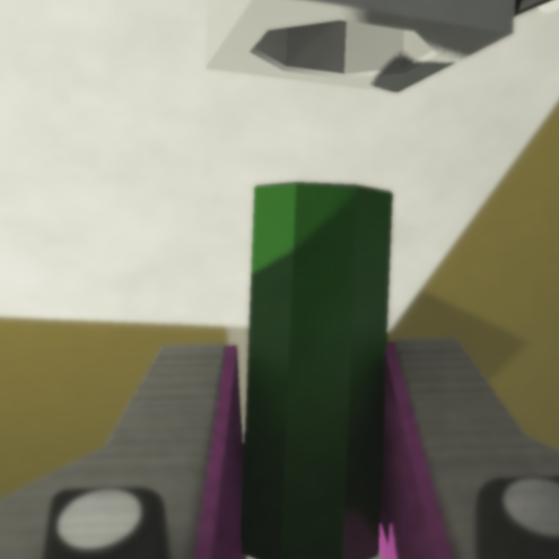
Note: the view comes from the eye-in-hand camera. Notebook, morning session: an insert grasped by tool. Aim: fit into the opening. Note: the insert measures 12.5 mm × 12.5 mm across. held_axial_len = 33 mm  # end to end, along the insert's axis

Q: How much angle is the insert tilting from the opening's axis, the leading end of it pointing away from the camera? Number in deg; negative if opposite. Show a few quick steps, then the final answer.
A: If it were straight, the insert would be seen about 84° from end-on
It's seen about 84° from end-on
Its tail end leans 84 - 84 = 0°
=> 0
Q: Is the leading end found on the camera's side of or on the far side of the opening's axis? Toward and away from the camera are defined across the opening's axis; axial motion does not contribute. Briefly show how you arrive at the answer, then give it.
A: Leading end at (322, 190), opening at (342, 53)
Gap along the axis ≈ 11.5 mm
Pushed straight in, it lands at (327, 66)
Its miss has a component of 13.4 px away from the camera
Scale that way ≈ 3.3 px/mm
Offset = 13.4 / 3.3 = 4.1 mm
=> far side
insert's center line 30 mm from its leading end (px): (309, 511)
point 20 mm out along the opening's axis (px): (333, 282)
